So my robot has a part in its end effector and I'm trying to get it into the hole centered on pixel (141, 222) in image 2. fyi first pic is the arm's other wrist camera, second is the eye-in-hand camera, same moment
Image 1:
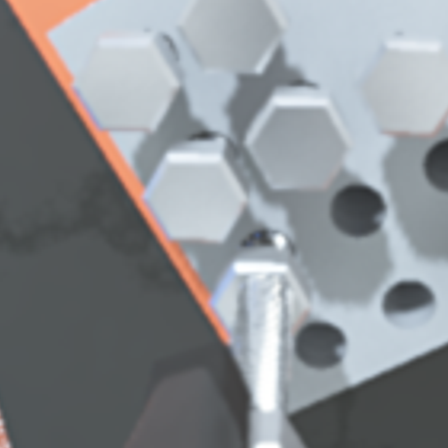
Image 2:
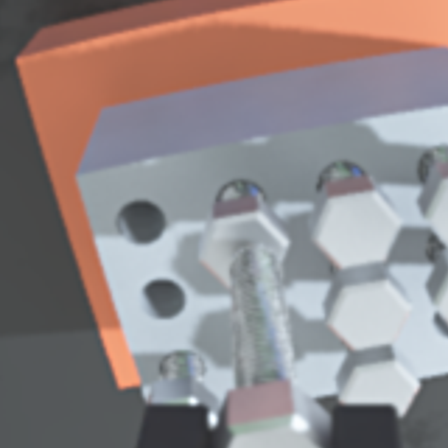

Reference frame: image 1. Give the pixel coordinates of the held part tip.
(265,298)

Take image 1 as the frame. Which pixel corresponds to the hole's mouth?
(320,345)

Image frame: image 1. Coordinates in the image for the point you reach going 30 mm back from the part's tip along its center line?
(254,386)

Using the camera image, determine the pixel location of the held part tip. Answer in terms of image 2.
(255,266)

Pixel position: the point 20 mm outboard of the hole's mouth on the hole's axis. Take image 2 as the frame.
(133,265)

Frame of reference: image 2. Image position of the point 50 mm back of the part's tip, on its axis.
(269,429)

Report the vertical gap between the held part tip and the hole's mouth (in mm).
25.7 mm

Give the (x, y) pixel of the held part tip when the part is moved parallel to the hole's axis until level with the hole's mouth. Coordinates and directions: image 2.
(250,210)

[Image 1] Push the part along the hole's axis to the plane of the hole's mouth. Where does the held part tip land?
(272,243)

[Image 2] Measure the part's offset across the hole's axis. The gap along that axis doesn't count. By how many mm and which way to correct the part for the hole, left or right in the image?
23.8 mm left

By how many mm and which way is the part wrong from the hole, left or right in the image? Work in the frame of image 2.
23.8 mm right

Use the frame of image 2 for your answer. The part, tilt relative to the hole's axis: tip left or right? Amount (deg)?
0°

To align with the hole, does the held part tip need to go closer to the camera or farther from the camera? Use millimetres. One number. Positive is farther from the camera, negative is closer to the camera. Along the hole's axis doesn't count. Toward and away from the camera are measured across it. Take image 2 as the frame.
4.1

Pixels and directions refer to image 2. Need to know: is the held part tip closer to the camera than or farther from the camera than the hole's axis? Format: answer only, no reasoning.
closer
